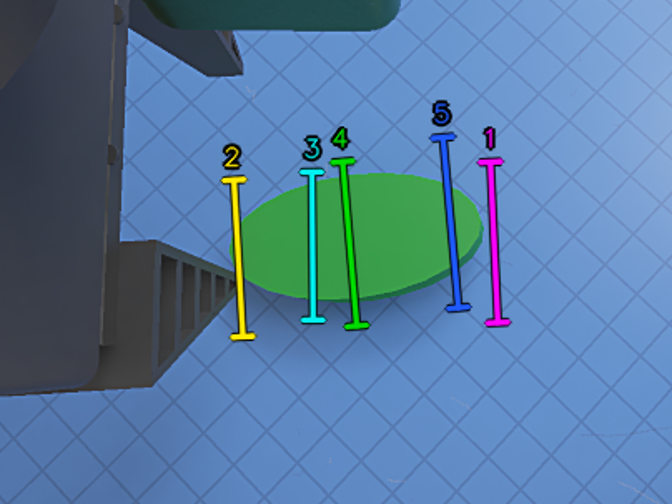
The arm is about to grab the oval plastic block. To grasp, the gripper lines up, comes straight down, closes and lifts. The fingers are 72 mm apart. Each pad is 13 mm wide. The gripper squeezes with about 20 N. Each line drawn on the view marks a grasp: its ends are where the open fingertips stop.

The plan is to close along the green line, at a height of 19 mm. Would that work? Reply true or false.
true
